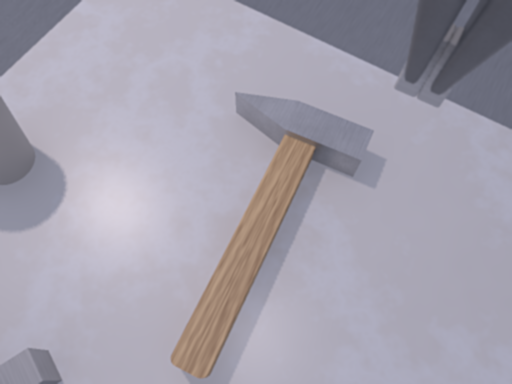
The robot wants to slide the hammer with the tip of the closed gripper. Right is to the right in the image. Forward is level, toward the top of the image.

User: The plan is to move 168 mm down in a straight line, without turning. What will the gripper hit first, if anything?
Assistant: Nothing
